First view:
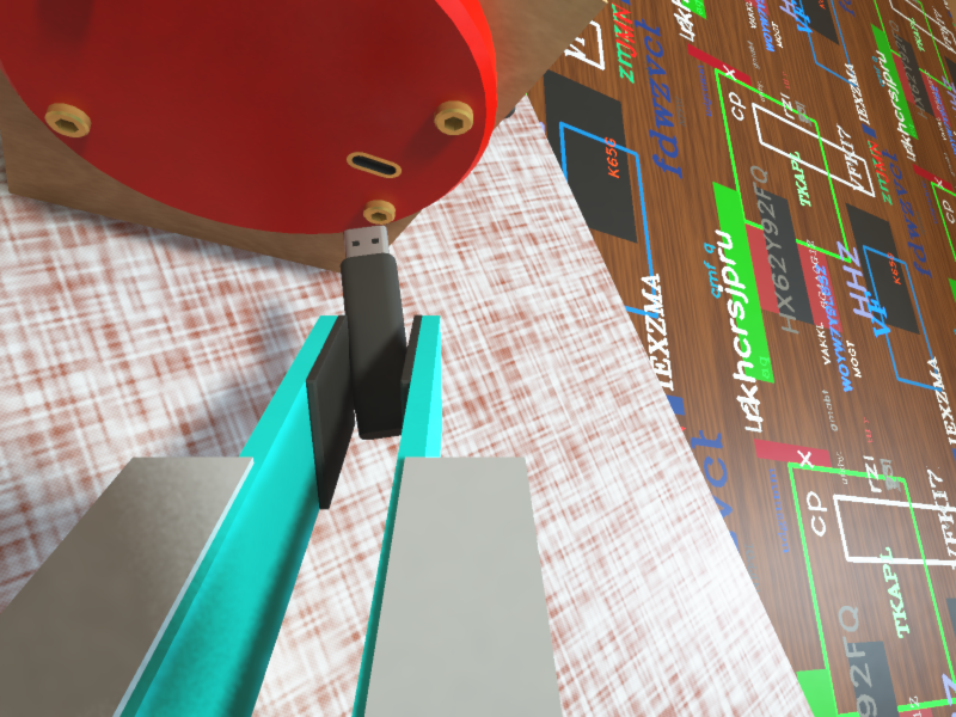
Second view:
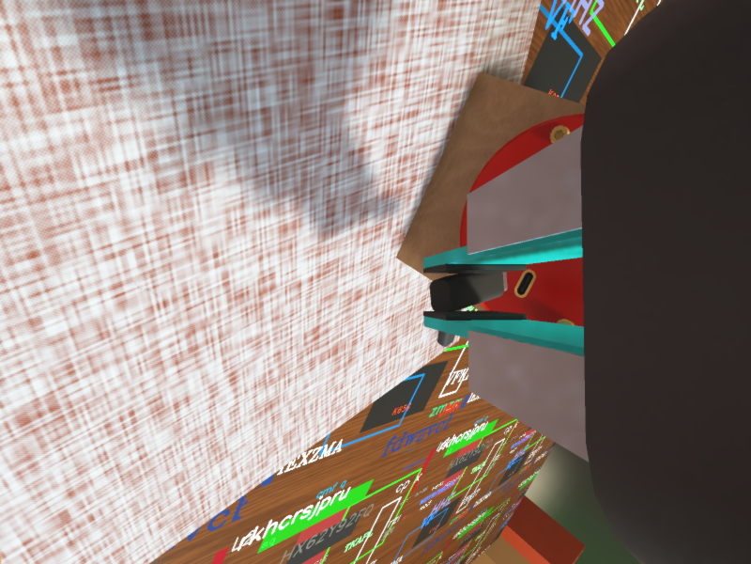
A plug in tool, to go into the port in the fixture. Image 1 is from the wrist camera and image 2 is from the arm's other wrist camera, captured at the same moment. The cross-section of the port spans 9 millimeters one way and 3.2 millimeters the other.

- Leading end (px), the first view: (364, 229)
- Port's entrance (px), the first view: (374, 165)
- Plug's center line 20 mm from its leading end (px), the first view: (375, 327)
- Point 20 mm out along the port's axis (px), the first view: (368, 255)
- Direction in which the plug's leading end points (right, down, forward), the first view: [-0.15, -0.94, 0.30]
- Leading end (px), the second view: (503, 278)
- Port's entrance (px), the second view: (525, 283)
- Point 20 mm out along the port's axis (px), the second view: (502, 282)
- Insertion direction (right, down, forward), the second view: [0.61, 0.03, 0.79]
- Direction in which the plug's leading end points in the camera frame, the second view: [0.66, -0.12, 0.74]
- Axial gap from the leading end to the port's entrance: 12.9 mm
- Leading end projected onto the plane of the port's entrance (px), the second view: (518, 279)
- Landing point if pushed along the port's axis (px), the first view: (368, 173)

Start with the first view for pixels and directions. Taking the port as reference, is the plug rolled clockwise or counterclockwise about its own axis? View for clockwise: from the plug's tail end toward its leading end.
Counterclockwise

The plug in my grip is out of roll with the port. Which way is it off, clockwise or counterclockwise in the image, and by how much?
Counterclockwise, by 30°.

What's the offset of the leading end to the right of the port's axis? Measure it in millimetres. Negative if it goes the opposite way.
-1.0

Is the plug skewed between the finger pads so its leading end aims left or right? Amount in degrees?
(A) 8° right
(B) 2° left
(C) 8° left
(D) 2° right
C

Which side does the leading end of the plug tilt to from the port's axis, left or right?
Left

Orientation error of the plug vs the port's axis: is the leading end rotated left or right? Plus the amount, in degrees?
9° left

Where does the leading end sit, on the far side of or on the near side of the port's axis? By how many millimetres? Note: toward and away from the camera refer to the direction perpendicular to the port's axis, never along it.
2.8 mm to the far side

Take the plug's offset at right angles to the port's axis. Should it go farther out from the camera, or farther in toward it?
Farther in toward the camera, 2.8 mm.

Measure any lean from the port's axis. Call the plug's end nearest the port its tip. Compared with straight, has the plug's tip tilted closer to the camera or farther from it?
Closer to the camera.

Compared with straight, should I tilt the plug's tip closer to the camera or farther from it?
Farther from the camera.
